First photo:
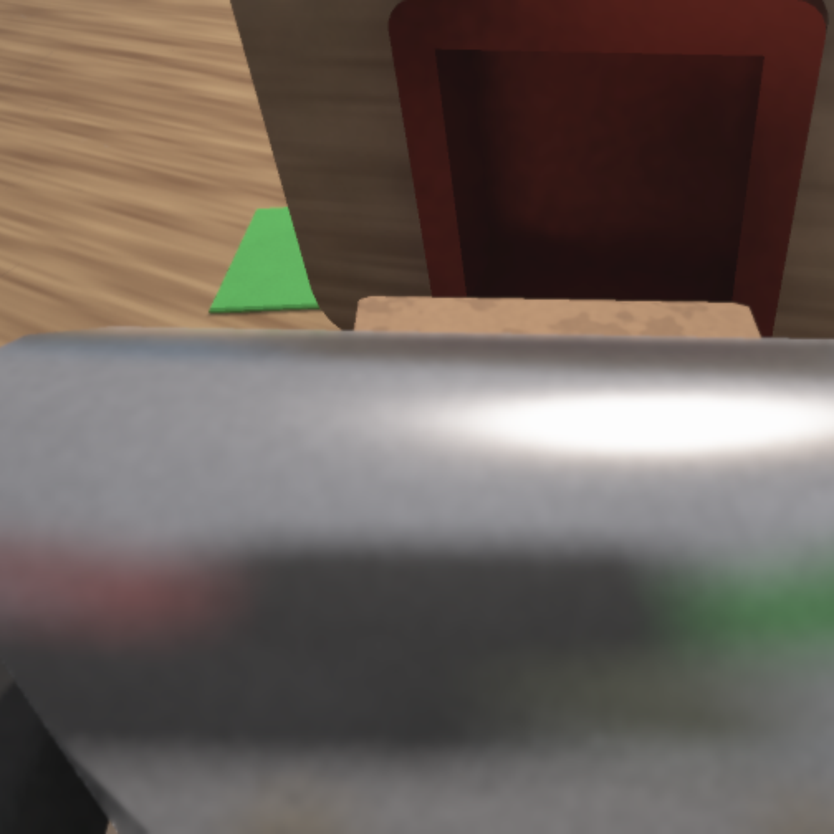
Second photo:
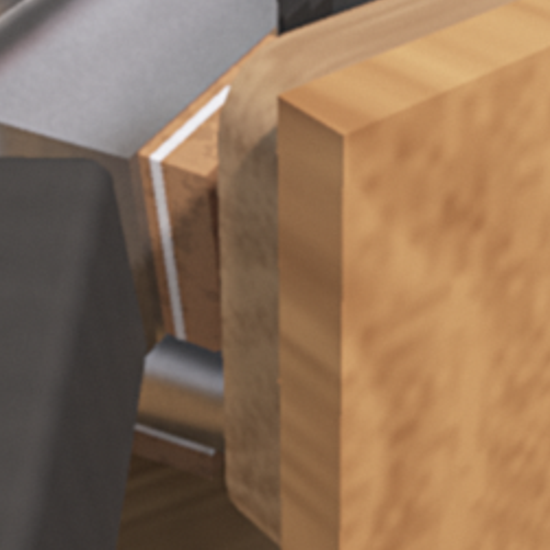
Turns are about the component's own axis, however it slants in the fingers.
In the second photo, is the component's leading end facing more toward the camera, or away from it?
toward

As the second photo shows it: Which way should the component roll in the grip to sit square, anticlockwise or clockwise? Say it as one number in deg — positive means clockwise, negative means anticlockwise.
0
